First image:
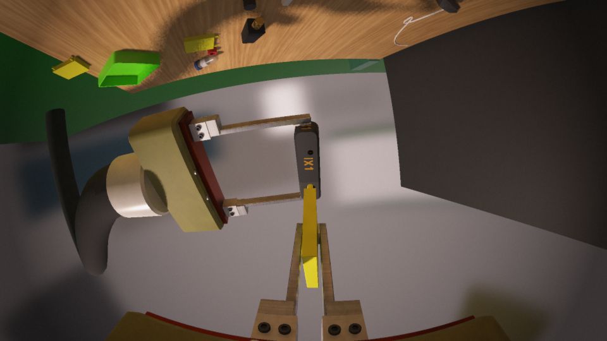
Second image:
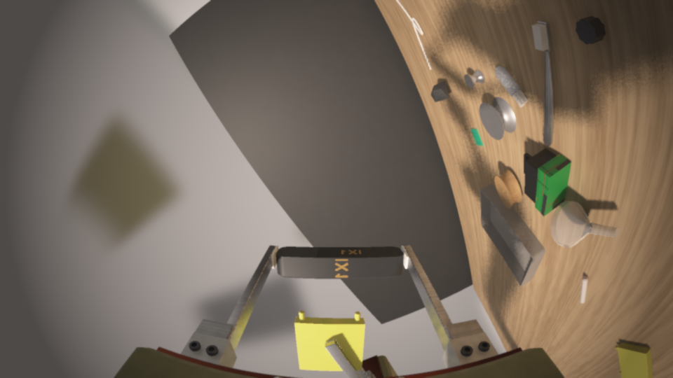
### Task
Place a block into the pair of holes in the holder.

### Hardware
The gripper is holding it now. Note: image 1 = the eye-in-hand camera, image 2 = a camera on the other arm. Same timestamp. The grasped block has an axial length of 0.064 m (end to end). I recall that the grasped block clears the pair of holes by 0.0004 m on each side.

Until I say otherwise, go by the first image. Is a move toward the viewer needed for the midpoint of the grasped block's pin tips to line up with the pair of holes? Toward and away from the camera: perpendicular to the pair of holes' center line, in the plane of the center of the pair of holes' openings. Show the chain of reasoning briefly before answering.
The first image: leading end at (311, 203), pair of holes at (311, 171)
The second image: leading end at (329, 312), pair of holes at (338, 272)
Let g be the gap along the axis, d the offset away from the first image's camera, and s the offset to the right in the first image
s ≈ 0.2 mm
In the first image it looks 27.4 mm out along the axis: 0.64 g + 0.77 d = 27.4
In the second image it looks 31.6 mm out along the axis: 0.91 g + 0.02 d - 0.42 s = 31.6
Solving: g = 34.7 mm, d = 6.8 mm
Answer: Yes

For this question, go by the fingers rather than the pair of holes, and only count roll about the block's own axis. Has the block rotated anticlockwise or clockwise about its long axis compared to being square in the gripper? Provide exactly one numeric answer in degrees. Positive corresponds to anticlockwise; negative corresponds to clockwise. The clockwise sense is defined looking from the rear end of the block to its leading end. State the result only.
3
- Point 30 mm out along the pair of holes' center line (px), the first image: (311, 194)
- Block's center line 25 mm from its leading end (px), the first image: (311, 227)
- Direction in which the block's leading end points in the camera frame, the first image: [0.01, -0.63, 0.78]
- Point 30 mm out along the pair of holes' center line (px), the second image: (338, 307)
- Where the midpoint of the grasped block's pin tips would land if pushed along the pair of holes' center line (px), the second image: (328, 272)
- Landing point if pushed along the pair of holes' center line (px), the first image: (311, 176)
